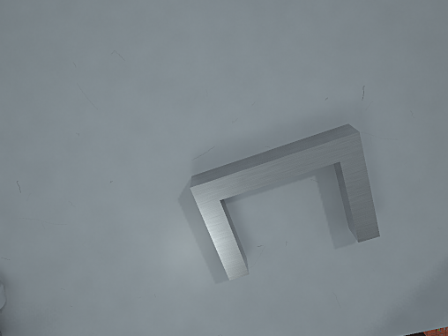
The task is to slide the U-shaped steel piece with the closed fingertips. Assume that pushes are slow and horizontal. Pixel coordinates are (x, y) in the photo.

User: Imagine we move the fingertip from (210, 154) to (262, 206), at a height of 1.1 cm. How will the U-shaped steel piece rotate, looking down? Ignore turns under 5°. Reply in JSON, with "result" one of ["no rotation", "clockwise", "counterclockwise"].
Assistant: {"result": "counterclockwise"}
